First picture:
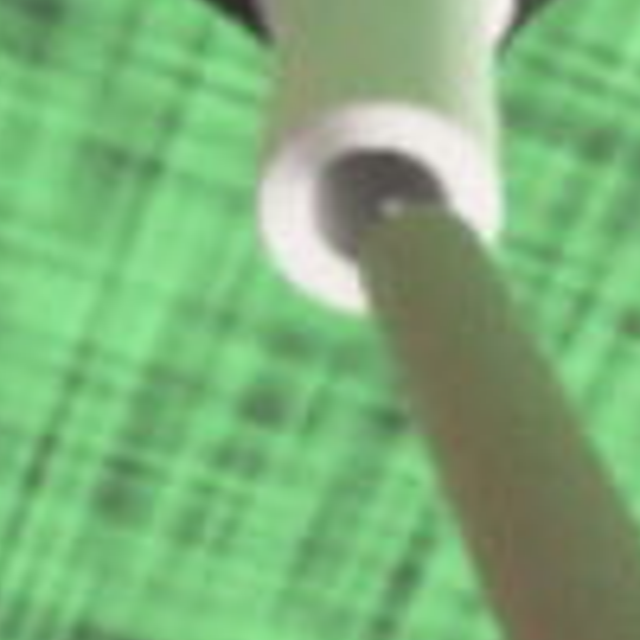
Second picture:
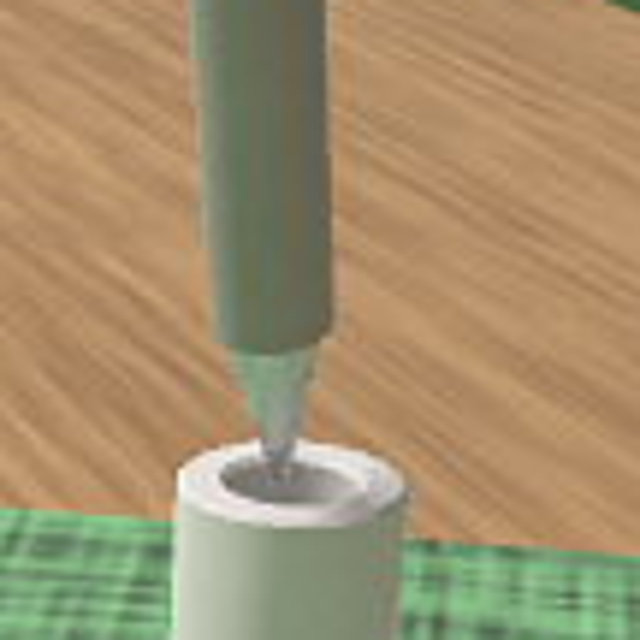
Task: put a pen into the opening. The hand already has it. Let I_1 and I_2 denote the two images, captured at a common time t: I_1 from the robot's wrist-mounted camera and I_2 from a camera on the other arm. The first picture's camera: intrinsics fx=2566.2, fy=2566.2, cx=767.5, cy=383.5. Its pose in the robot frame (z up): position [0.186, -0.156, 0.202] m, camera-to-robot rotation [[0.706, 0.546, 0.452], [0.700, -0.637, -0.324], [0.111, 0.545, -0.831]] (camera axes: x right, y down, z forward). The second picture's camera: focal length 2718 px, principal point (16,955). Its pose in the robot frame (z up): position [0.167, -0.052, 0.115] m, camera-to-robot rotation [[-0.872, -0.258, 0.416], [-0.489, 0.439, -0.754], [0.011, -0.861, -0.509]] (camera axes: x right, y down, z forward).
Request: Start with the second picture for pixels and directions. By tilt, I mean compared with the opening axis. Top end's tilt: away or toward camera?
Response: toward
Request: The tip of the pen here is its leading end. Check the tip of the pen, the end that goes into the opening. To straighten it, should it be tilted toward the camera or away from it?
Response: Toward the camera
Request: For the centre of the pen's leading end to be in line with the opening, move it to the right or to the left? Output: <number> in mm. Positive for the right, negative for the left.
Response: 0.8
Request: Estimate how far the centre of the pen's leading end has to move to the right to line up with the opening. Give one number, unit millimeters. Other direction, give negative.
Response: 0.8
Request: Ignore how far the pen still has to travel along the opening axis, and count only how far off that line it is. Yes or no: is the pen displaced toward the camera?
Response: Yes
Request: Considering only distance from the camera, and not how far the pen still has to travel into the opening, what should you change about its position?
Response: Move it farther from the camera
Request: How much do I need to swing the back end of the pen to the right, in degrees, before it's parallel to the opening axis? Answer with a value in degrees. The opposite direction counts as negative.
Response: 6
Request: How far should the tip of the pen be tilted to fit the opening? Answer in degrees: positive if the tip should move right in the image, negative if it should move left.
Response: -6°
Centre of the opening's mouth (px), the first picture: (377,212)
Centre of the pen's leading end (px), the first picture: (394,205)
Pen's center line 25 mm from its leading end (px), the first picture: (455,336)
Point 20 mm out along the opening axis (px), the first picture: (373,368)
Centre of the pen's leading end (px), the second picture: (280,480)
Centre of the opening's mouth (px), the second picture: (292,479)
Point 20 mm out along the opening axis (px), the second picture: (311,202)
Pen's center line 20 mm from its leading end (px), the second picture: (267,227)
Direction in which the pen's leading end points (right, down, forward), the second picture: [0.11, 0.73, 0.67]
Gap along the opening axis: 0.3 mm
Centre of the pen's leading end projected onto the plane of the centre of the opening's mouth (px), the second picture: (280,483)
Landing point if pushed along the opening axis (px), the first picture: (394,203)
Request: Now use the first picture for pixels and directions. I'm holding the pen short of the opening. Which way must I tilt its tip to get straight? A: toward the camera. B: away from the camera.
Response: A
